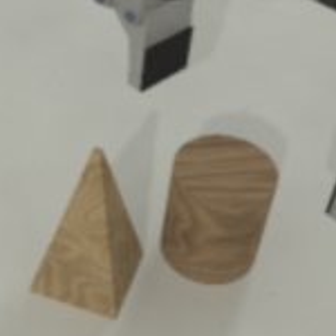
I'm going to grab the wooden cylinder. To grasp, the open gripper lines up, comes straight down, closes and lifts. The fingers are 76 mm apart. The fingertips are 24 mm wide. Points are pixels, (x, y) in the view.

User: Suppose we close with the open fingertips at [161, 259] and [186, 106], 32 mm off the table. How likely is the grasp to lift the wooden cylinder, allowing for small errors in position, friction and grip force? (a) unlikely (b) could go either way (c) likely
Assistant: c
